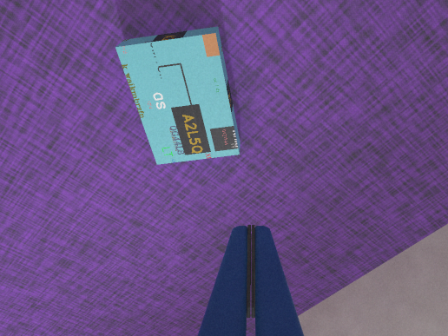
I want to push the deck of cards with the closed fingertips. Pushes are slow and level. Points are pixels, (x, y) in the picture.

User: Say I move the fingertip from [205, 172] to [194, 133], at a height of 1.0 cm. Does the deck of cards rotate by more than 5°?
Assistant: No.
